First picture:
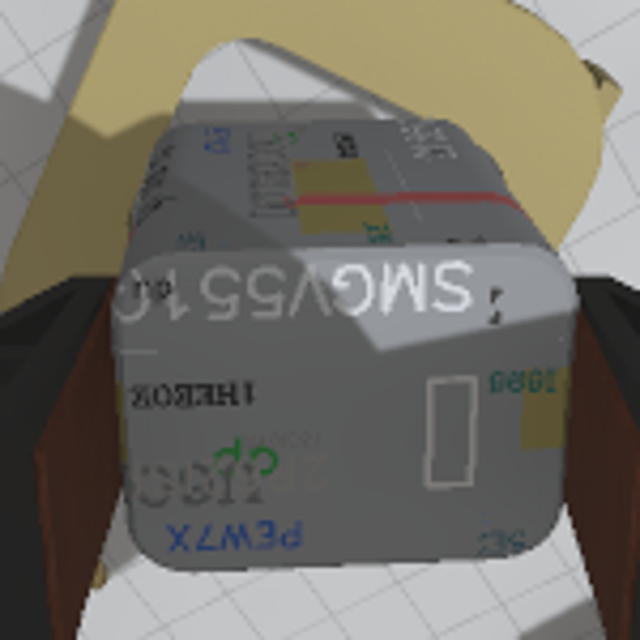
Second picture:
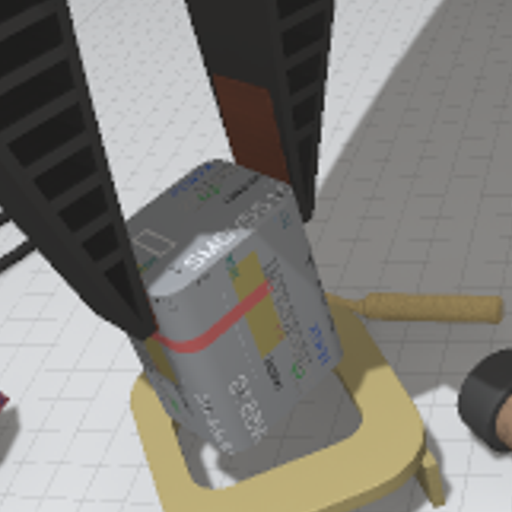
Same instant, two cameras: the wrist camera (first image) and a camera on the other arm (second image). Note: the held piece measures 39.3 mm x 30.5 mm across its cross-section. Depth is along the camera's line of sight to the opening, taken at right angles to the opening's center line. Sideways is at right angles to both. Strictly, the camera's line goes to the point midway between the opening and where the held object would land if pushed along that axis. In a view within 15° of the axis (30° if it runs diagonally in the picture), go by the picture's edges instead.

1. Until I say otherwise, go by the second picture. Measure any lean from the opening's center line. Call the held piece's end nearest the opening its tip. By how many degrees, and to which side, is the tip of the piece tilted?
3° to the right
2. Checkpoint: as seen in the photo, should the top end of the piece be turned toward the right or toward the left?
right
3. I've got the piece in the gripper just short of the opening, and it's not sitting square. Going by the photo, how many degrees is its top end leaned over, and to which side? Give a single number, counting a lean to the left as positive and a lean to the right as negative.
3°
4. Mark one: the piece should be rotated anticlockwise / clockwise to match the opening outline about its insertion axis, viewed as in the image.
clockwise
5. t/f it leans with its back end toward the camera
true
